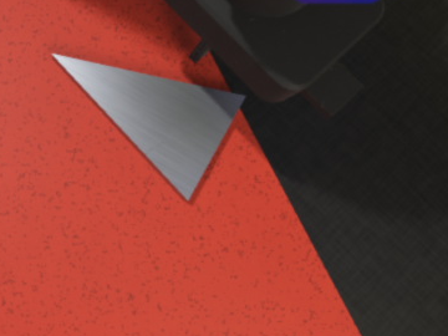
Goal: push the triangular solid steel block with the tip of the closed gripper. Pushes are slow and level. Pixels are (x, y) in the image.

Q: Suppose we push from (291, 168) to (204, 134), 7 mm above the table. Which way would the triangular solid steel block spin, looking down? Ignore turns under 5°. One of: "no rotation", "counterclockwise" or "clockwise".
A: no rotation
